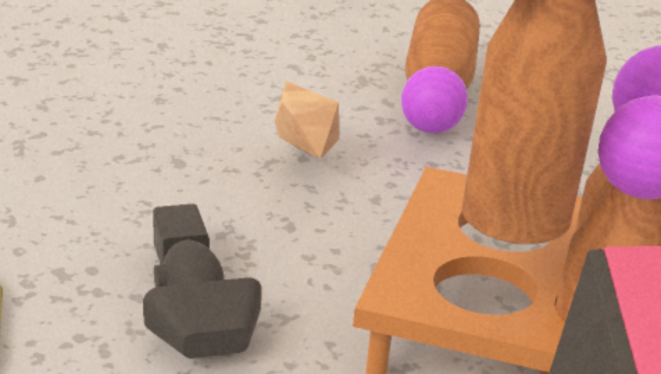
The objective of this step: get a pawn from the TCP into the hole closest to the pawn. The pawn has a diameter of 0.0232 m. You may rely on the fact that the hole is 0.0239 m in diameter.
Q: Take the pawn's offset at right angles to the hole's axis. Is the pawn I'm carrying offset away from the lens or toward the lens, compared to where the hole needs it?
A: It's offset toward the lens.
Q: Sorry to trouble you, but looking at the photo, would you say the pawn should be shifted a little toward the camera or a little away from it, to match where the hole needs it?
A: away
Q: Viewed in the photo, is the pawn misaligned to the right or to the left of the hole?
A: Right
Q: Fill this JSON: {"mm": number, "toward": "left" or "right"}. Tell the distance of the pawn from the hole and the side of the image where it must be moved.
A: {"mm": 3.8, "toward": "left"}
